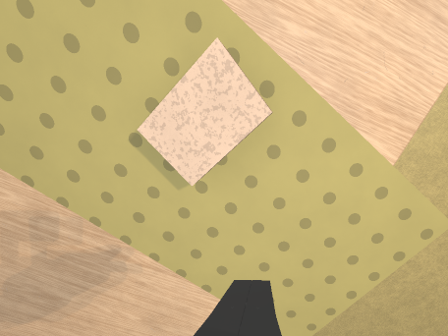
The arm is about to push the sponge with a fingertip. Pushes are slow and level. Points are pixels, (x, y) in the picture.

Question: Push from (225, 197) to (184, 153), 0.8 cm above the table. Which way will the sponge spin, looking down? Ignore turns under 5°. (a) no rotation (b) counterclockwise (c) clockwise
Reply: c
